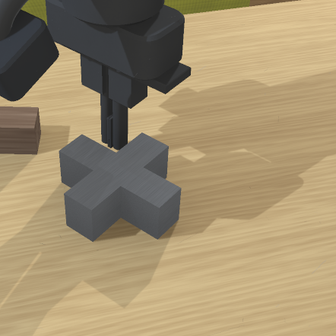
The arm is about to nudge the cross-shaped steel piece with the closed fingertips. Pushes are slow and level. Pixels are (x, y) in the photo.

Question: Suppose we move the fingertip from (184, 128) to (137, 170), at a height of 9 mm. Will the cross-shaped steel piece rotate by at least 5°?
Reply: No
